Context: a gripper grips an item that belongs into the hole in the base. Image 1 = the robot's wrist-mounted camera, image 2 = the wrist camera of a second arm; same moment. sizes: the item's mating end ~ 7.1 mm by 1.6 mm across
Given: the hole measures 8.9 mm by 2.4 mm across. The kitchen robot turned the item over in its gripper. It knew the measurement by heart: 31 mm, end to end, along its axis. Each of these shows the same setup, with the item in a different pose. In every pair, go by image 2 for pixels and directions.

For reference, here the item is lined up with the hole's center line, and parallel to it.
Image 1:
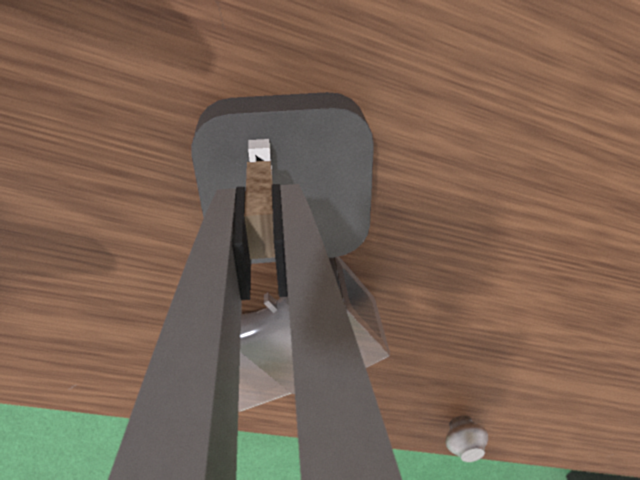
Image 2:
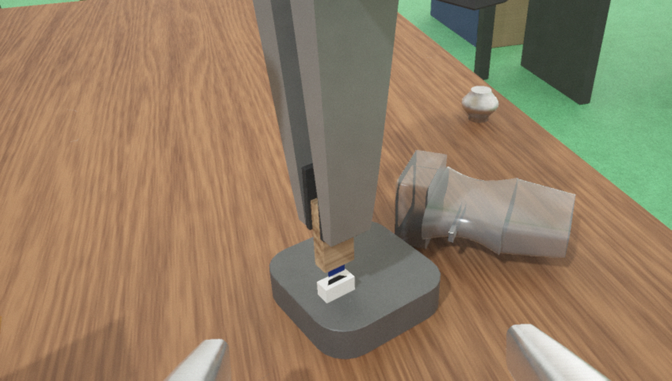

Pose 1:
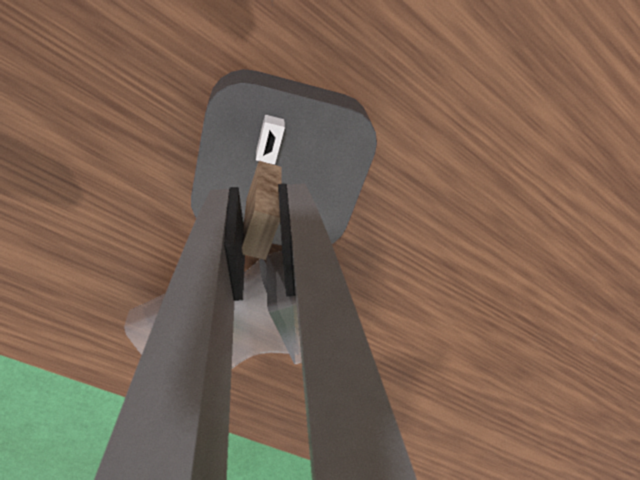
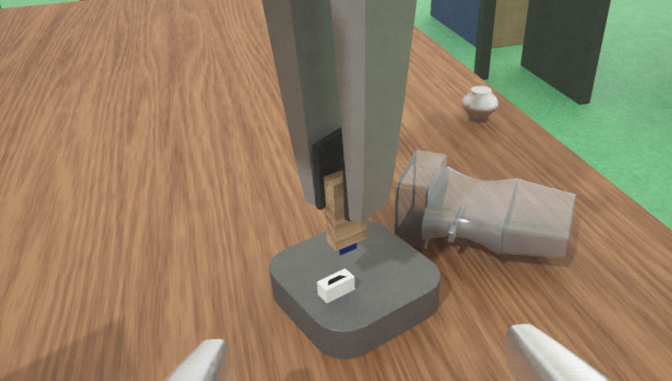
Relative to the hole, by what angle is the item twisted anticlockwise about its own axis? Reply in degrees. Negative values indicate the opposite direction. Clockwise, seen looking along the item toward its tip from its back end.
-4
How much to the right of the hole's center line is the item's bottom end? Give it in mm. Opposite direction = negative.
4.4
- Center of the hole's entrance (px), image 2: [335, 279]

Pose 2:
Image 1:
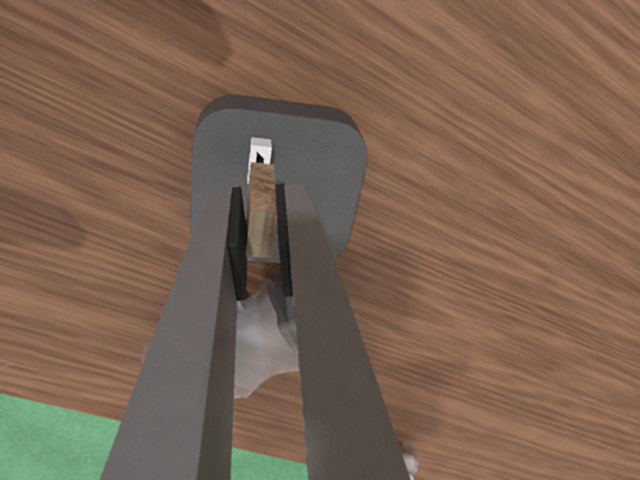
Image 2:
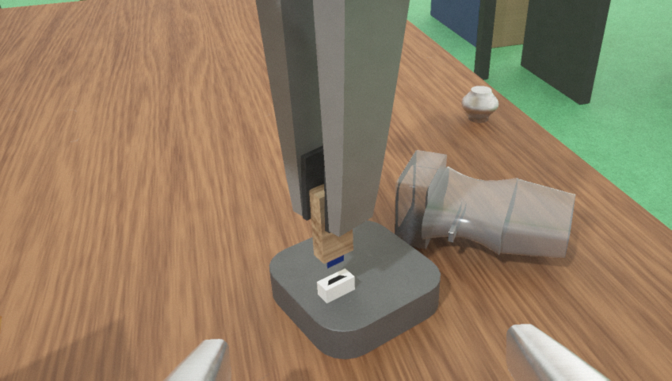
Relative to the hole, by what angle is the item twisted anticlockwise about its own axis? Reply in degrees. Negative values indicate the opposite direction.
0
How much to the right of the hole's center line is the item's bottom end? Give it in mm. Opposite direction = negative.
-0.2
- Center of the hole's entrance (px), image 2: [335, 279]

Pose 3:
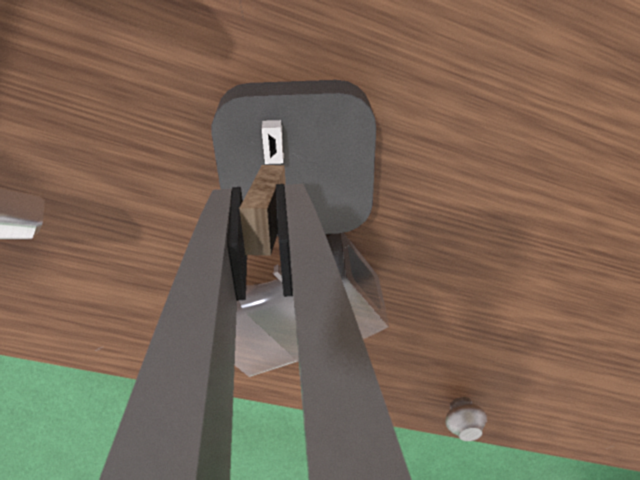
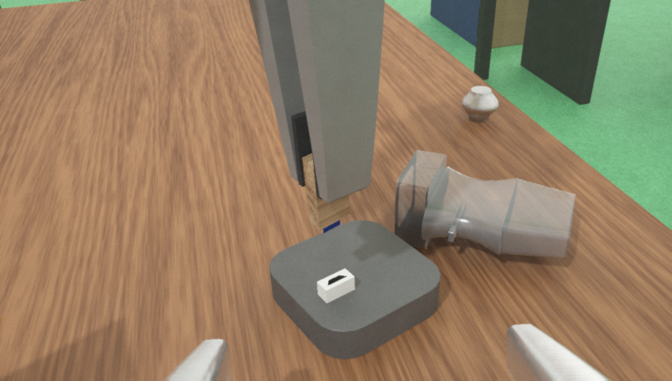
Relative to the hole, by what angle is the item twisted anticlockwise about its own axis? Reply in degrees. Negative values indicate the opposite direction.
0
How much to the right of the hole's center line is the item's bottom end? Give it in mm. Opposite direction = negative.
-0.8
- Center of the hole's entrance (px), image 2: [335, 279]
